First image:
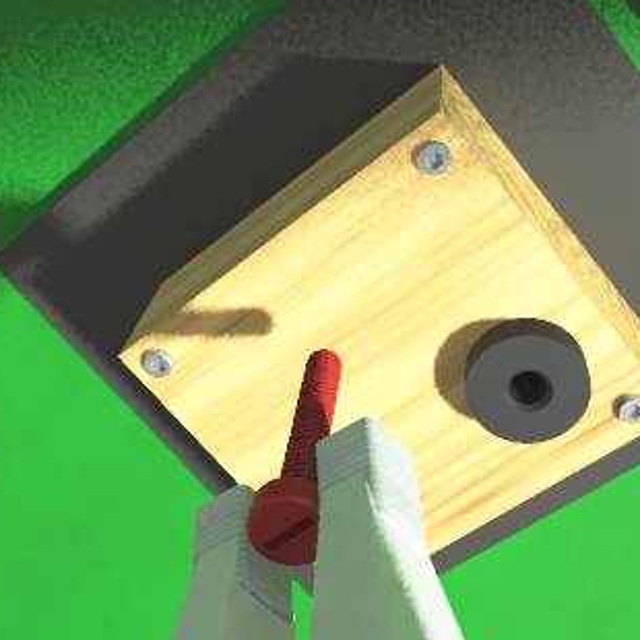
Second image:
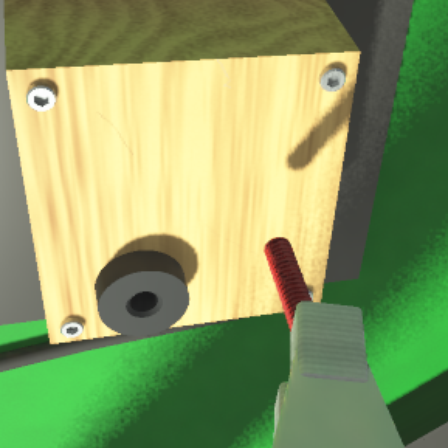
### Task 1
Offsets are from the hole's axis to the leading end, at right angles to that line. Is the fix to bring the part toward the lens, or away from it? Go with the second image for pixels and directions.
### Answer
Away from the lens, 14.5 mm.

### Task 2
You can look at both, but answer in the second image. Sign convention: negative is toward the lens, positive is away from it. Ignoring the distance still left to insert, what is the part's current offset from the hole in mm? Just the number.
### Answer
-14.5

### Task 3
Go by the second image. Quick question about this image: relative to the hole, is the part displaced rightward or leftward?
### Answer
It's displaced rightward.

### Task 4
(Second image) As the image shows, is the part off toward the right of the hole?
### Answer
Yes
